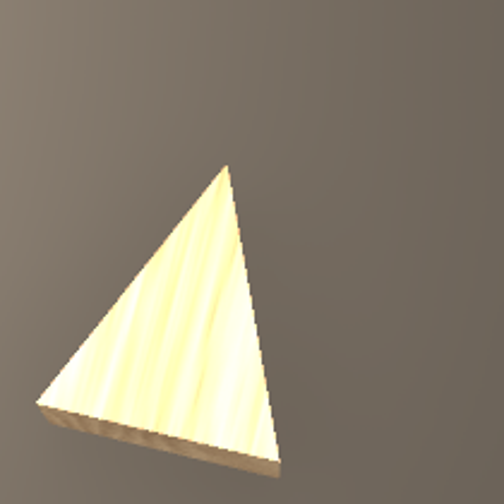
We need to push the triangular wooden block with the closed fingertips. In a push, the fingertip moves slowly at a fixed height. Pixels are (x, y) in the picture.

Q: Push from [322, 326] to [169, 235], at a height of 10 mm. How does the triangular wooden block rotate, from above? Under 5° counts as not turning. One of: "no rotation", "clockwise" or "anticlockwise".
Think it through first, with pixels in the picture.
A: In the picture, it goes mostly left.
The center of mass is at [183, 353]. Projected to the push's height, it's at [184, 357].
The push's line passes above the center of mass.
Pushing left, above the center of mass, turns it counterclockwise.
Answer: anticlockwise
